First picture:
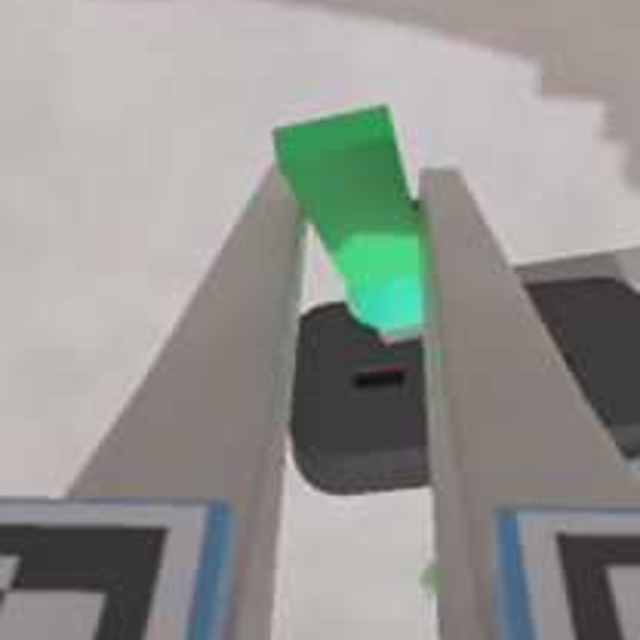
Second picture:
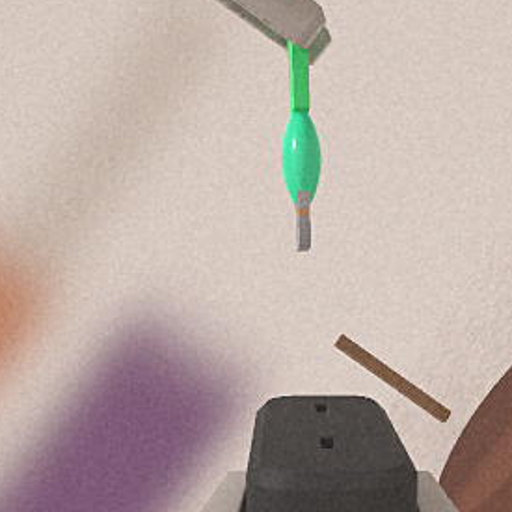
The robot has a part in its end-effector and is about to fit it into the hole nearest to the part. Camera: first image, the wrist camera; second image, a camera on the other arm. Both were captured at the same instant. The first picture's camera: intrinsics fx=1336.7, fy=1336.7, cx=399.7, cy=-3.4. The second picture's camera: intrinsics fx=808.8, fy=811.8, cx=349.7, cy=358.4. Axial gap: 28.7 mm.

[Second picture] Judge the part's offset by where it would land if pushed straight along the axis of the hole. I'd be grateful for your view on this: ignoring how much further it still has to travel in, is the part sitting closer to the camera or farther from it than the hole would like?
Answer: closer
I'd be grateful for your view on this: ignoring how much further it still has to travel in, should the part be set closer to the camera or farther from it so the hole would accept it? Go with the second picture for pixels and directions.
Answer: farther
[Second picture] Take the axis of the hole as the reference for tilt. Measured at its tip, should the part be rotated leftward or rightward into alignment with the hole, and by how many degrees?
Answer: Leftward, 2°
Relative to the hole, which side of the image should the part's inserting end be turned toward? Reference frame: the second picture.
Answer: Left
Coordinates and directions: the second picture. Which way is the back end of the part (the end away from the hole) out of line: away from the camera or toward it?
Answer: Away from the camera
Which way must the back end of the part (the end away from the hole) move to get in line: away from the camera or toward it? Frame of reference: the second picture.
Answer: Toward it
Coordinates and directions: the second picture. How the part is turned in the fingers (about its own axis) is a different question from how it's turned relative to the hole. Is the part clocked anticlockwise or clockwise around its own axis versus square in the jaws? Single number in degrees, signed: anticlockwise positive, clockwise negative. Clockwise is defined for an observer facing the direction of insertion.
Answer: 11
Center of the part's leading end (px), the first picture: [410, 330]
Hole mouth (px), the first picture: [378, 377]
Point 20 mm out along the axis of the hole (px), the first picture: [382, 330]
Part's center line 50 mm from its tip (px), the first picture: [347, 170]
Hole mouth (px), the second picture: [321, 407]
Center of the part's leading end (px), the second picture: [303, 249]
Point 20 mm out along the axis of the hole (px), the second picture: [321, 298]
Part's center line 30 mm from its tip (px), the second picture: [298, 75]
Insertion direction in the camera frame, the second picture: [-0.01, 0.99, 0.16]
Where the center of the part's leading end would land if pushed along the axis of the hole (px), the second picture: [304, 411]
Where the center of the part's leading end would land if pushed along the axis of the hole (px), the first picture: [400, 398]
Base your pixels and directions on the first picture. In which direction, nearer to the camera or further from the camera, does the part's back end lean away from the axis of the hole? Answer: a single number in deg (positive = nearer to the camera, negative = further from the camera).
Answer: 3
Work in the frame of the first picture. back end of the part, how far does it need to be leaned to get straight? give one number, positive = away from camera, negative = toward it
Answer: +3°
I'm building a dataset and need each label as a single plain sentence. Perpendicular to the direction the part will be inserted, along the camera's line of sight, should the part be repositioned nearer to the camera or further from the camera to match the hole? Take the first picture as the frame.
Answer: It should be repositioned further from the camera.
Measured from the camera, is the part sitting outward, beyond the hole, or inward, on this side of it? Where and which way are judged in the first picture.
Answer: Inward
